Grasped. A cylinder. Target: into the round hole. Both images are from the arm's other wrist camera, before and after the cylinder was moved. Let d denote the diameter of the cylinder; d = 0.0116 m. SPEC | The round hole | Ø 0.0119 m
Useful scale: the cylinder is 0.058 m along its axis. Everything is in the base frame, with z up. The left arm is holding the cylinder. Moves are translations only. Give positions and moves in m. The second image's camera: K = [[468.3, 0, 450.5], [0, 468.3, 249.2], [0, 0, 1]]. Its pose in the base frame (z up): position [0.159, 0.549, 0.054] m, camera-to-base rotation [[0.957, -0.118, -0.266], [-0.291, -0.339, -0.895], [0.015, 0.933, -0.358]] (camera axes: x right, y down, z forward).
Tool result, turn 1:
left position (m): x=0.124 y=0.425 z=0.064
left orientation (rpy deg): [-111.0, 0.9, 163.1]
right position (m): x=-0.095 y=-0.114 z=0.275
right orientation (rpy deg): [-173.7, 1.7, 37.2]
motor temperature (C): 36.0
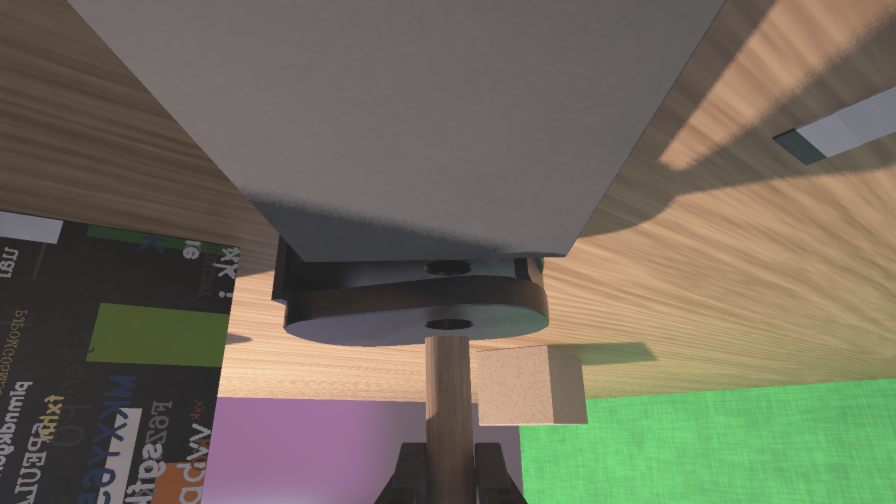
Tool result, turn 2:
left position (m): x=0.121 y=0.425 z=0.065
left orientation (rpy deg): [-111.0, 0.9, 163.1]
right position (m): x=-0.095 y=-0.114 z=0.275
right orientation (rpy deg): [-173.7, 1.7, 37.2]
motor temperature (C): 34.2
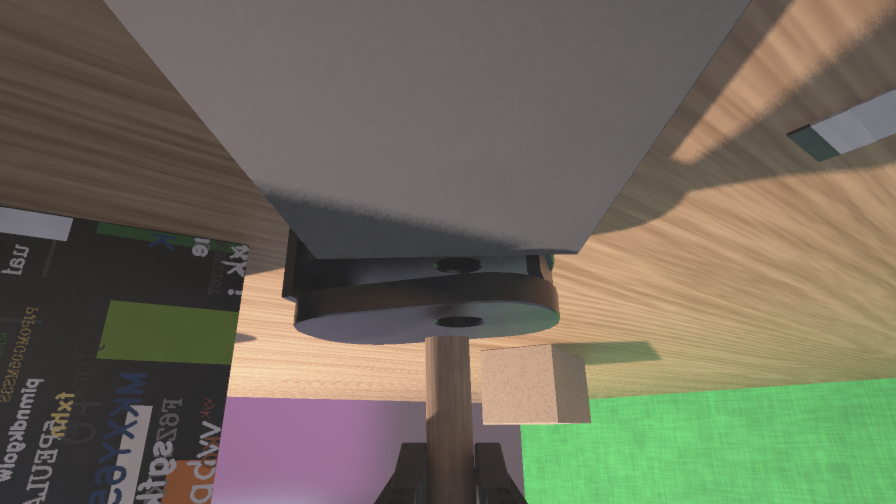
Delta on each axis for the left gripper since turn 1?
x=-0.003 y=0.000 z=0.001
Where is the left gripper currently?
x=0.121 y=0.425 z=0.065
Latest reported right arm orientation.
[-173.7, 1.7, 37.2]
